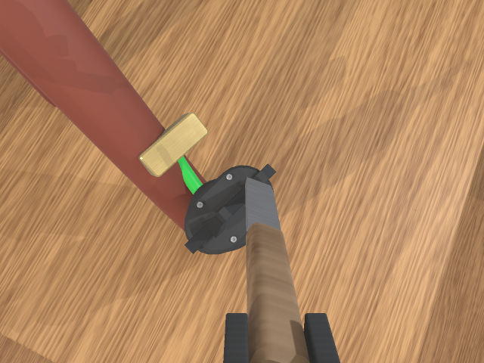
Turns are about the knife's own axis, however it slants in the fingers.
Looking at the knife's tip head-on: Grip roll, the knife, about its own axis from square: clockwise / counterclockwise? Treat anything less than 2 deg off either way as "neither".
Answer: counterclockwise
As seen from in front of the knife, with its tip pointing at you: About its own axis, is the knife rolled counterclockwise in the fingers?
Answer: yes
